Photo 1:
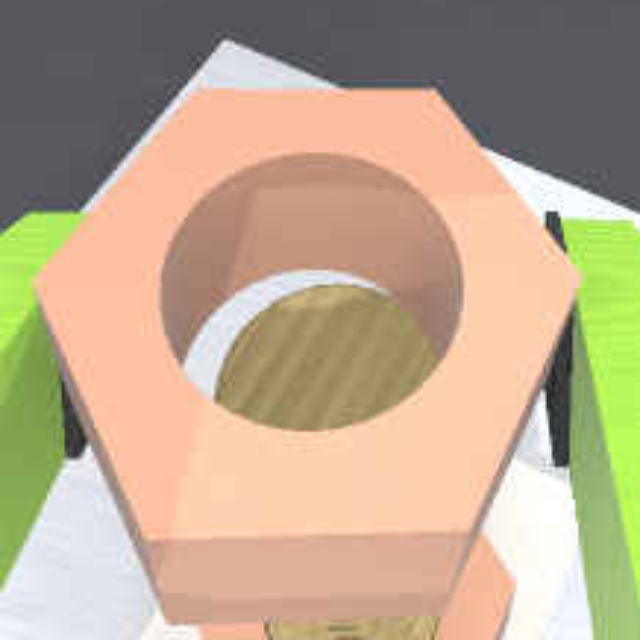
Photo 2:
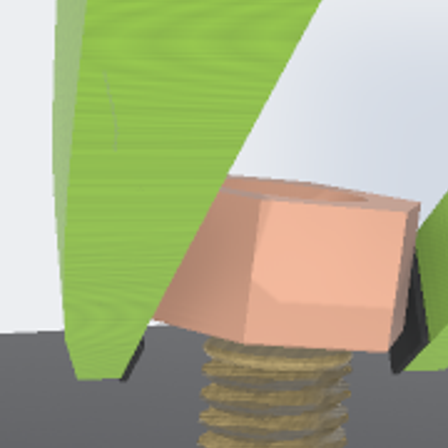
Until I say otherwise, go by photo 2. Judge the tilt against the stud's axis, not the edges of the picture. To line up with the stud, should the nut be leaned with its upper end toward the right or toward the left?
Its upper end should be leaned toward the left.
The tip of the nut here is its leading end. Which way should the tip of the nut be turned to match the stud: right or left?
Right
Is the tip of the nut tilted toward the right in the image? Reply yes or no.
no
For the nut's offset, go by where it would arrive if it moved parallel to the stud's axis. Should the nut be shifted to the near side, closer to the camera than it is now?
No
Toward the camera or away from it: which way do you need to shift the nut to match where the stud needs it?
Away
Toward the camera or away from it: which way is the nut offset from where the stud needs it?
Toward
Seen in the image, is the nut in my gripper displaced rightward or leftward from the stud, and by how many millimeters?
Leftward, 1.4 mm
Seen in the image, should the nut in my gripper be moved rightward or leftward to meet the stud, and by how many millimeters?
Rightward, 1.4 mm
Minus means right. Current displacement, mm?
1.4 mm
